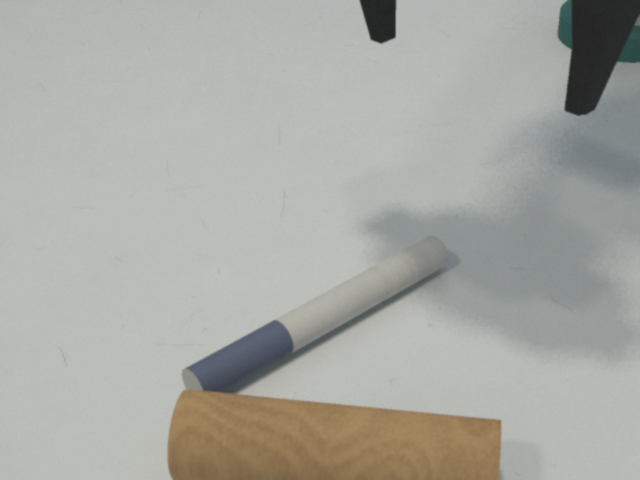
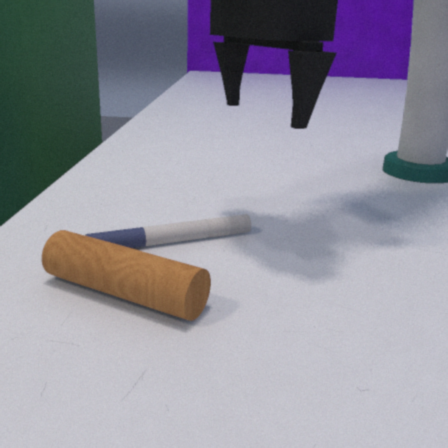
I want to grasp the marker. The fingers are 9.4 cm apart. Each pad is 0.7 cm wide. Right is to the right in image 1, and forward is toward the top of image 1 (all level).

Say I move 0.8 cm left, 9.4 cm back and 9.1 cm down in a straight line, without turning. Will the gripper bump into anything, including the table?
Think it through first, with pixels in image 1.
Path of the gripper's tip: (473, 71) to (470, 396)
Height above the table: 10.6 cm to 1.5 cm
Nothing is in the way.
Answer: No.
